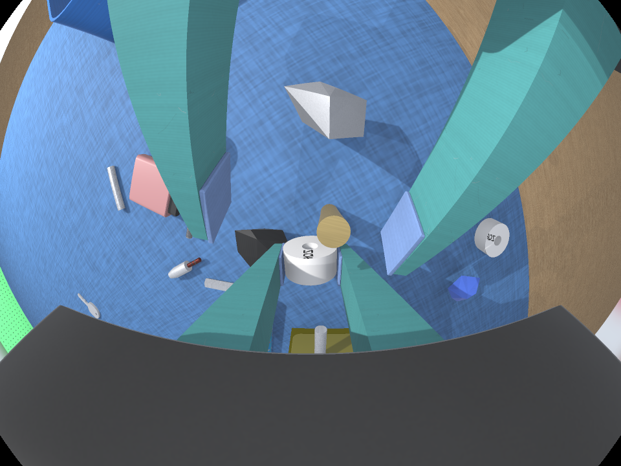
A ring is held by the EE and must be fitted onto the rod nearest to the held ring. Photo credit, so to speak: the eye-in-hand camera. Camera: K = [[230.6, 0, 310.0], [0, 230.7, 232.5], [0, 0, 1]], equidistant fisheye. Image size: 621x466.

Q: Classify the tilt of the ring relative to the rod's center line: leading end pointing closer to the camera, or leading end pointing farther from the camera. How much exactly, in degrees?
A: 3 degrees farther
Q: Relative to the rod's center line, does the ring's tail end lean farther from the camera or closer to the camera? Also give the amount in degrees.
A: 3 degrees closer
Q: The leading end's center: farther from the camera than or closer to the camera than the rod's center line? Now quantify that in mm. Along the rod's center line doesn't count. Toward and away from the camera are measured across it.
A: 0.2 mm farther
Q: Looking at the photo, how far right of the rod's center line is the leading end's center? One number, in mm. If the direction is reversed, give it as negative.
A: -6.4
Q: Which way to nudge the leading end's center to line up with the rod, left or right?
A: right
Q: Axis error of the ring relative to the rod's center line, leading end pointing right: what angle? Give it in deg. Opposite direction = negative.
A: 2
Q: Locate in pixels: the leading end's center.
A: (310, 271)
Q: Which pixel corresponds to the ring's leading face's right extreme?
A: (336, 270)
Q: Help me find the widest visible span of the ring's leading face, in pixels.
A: 51
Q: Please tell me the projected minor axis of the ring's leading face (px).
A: 26
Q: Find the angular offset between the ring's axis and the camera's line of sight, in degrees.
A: 59
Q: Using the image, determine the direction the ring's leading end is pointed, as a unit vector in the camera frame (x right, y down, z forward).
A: [0.03, 0.93, 0.37]
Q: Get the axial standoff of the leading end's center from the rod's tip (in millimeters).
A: 42.2
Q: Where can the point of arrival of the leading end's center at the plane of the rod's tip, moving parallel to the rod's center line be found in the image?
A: (310, 329)
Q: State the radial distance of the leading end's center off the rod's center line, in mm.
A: 6.4
